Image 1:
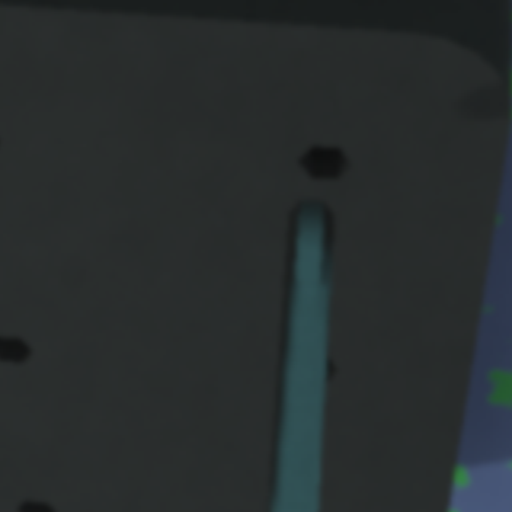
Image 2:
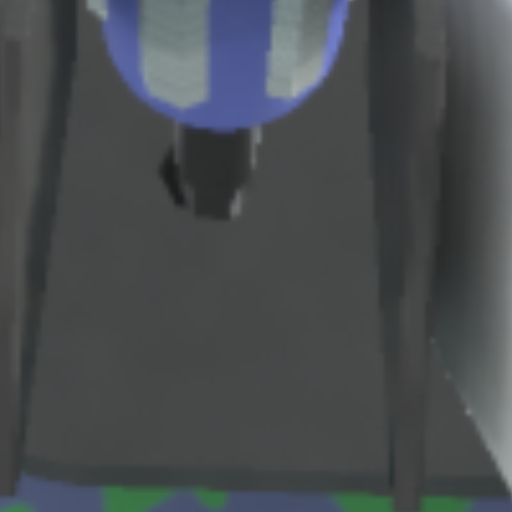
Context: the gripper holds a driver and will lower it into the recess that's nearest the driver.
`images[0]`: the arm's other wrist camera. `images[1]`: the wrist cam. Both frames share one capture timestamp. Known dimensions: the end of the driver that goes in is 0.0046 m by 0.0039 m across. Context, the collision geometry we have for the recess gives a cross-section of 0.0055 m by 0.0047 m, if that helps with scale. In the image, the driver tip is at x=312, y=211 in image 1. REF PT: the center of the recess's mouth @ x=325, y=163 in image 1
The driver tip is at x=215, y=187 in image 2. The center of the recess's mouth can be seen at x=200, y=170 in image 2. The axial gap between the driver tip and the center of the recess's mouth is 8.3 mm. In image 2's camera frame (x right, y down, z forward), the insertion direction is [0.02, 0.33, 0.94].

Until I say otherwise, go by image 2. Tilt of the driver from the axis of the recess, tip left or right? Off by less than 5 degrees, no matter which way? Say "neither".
neither

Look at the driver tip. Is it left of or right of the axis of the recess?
right

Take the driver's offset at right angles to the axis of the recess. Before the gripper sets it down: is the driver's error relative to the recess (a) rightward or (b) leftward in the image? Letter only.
a

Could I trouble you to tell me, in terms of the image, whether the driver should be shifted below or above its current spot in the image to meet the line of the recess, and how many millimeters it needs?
Above, 2 mm

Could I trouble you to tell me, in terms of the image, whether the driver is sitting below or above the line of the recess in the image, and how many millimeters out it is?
Below, 2 mm
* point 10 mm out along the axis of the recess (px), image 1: x=320, y=242
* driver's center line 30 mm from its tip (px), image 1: x=294, y=471
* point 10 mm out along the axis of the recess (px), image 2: x=200, y=142
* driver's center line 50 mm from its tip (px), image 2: x=222, y=10
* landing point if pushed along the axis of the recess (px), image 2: x=214, y=209
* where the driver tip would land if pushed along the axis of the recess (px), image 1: x=316, y=145

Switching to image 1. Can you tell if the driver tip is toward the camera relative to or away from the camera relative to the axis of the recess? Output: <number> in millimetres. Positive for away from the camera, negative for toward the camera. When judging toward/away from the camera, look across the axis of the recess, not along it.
-2

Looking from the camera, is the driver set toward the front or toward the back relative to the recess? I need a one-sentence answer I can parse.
It is set toward the front.
